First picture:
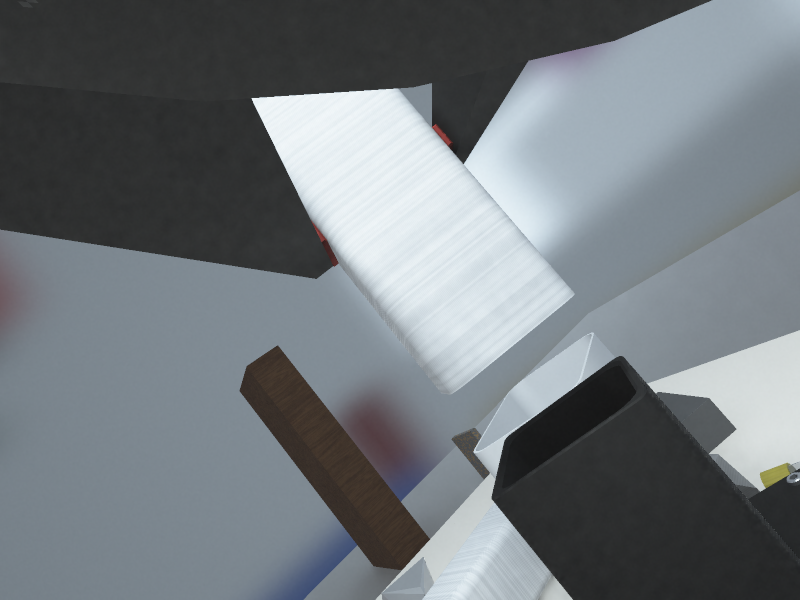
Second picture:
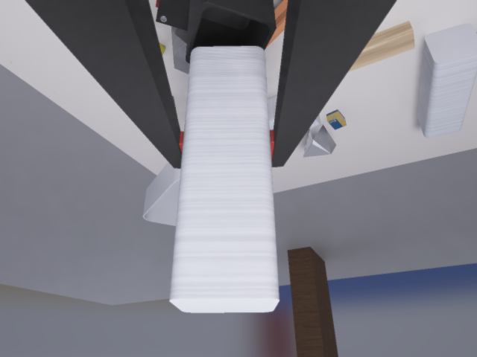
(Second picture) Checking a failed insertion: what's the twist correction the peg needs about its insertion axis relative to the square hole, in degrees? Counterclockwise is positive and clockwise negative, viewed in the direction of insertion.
-21.3°

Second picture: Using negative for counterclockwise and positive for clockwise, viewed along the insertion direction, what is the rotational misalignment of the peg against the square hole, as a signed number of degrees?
-21.3°
